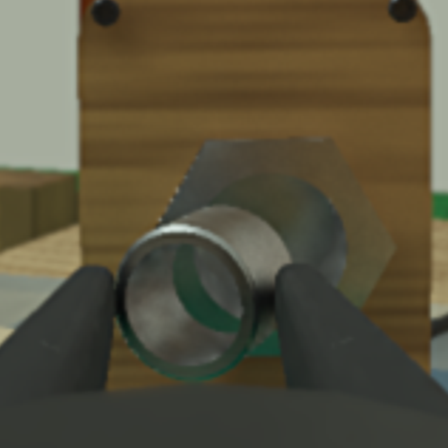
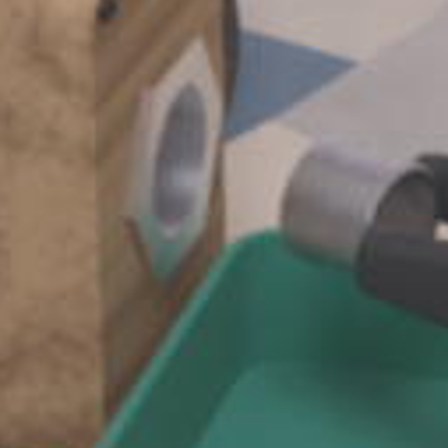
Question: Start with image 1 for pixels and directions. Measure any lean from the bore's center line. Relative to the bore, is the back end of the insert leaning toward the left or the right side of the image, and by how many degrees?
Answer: Toward the left side, 21 degrees
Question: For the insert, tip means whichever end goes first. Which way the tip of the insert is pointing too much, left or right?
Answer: It points too much to the right.
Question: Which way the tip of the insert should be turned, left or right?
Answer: It should be turned to the left.
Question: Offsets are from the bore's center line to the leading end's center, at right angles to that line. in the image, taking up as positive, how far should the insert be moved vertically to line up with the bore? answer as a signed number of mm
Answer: -1.9 mm
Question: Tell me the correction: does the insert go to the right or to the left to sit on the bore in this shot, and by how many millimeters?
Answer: To the right, 9.1 millimeters
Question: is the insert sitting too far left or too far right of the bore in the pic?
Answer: too far left
